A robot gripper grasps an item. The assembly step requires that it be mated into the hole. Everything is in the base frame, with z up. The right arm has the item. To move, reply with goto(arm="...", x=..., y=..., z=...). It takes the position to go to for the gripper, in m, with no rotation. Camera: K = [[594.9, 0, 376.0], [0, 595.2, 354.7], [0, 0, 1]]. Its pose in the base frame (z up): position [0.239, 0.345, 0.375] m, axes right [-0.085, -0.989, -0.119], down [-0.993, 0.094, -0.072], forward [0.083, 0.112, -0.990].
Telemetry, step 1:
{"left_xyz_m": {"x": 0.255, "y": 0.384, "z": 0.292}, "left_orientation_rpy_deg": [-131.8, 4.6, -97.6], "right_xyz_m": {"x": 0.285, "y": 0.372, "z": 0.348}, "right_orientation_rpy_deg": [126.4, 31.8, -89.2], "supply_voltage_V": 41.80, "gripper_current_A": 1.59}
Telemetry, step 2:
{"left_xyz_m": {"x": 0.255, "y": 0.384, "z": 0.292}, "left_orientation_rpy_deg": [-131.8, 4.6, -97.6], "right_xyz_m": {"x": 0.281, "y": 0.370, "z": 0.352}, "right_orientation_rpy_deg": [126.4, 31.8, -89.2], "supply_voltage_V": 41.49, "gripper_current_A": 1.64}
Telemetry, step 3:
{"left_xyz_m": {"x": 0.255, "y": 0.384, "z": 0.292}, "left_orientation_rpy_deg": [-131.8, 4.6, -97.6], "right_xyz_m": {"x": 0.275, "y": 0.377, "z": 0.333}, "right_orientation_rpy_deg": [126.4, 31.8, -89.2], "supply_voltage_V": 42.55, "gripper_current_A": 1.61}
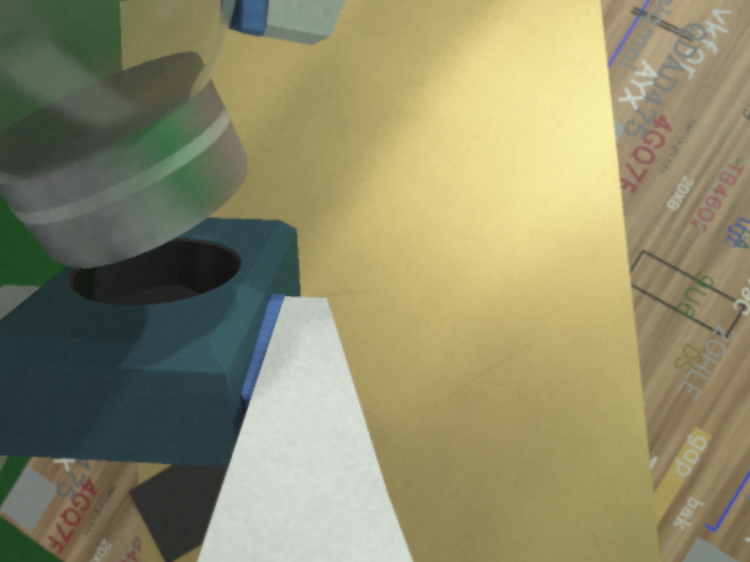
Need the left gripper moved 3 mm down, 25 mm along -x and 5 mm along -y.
goto(arm="left", x=0.230, y=0.379, z=0.289)
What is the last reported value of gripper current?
1.61 A
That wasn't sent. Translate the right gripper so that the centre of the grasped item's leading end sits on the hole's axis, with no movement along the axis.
goto(arm="right", x=0.286, y=0.385, z=0.320)
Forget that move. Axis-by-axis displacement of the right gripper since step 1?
{"x": -0.010, "y": 0.005, "z": -0.015}
